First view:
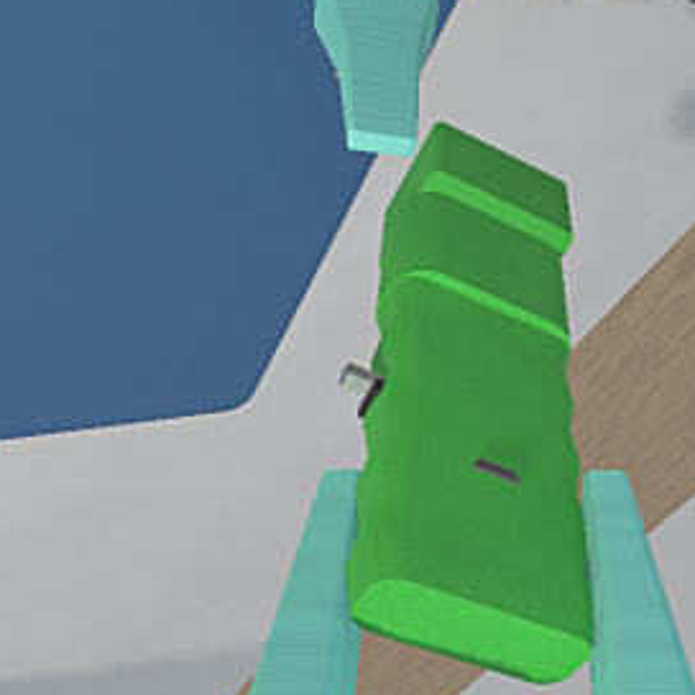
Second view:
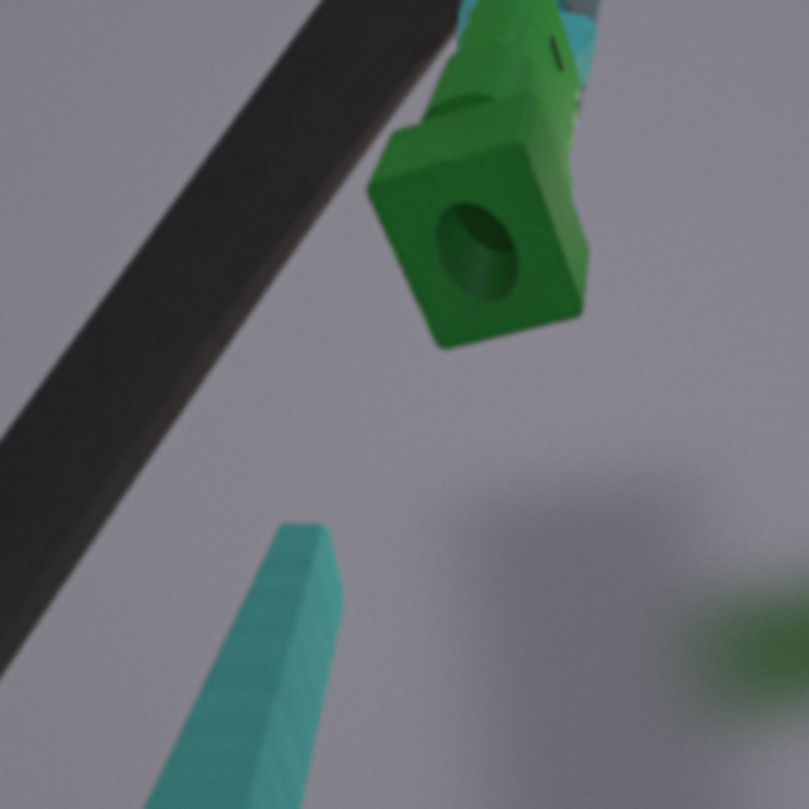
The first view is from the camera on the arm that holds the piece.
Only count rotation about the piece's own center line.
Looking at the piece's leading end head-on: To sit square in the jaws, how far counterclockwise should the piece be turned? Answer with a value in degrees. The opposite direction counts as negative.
-29
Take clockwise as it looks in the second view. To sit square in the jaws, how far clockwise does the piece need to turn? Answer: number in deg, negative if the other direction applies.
29
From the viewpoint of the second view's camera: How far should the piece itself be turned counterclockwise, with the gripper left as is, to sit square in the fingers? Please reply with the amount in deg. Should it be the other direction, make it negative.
-29
